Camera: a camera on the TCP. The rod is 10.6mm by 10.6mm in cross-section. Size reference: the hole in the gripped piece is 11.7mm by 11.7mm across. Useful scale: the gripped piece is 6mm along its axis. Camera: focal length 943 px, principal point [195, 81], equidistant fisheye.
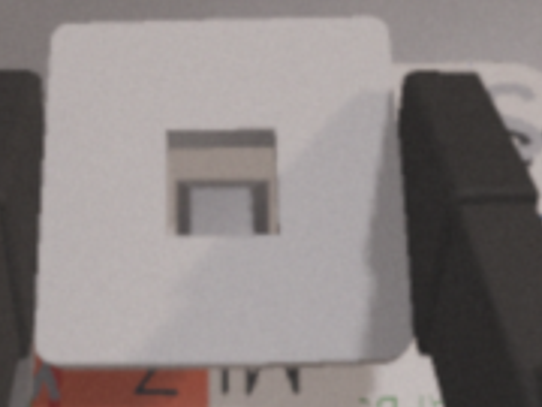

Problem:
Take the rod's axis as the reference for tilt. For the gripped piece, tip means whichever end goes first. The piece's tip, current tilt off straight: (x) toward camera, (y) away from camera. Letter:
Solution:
y

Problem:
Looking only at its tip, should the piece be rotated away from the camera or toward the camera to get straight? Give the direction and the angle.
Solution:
Toward the camera, 4°

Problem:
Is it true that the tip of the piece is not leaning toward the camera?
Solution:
Yes

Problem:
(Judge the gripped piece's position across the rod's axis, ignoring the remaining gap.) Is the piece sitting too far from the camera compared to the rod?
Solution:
Yes

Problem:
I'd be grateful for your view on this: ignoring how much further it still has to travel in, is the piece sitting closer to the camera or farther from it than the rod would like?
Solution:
farther
